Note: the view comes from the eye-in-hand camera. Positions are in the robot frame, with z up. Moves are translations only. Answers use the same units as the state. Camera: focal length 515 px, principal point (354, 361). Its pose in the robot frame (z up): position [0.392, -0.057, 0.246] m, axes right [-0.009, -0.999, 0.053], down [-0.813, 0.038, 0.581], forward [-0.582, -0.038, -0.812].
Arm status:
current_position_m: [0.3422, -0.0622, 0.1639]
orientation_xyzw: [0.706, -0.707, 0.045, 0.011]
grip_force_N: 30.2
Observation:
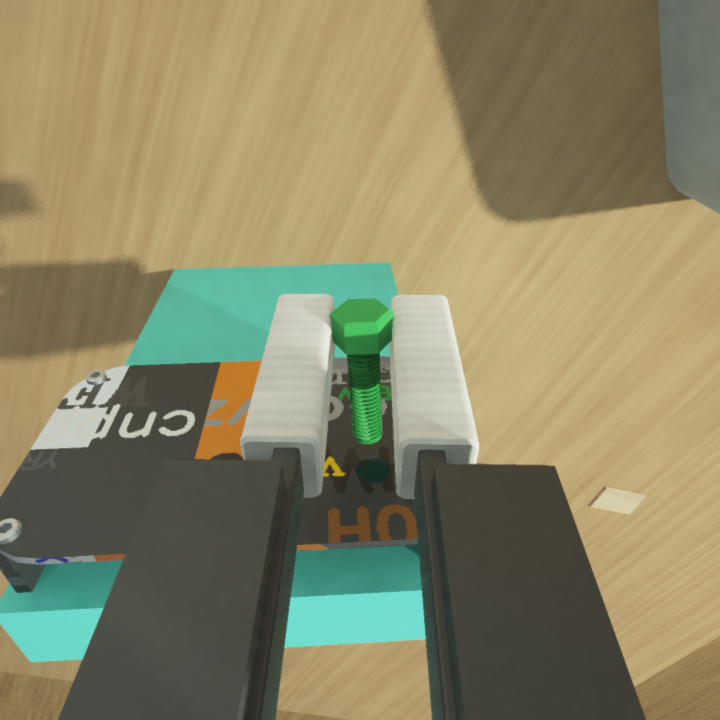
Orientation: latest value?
[0.706, -0.707, 0.045, 0.011]
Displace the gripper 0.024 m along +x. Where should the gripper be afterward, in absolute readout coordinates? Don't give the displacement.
[0.3662, -0.0622, 0.1639]
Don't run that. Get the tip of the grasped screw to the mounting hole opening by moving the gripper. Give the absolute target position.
[0.3355, -0.0632, 0.1670]
